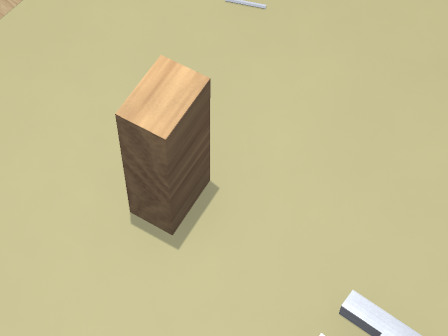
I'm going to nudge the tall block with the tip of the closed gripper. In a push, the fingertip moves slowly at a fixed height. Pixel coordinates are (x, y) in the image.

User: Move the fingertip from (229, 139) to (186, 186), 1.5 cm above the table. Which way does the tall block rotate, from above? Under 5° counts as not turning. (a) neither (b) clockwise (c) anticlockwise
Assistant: b
